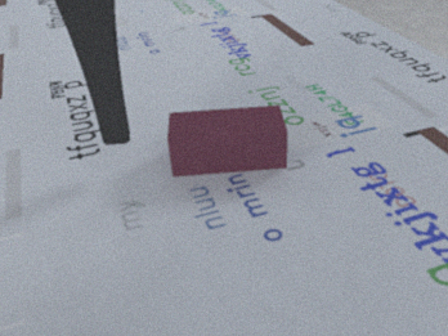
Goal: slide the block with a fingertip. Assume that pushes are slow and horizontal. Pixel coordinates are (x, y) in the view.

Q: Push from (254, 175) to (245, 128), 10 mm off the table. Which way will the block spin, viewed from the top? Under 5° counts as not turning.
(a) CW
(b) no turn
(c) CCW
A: c
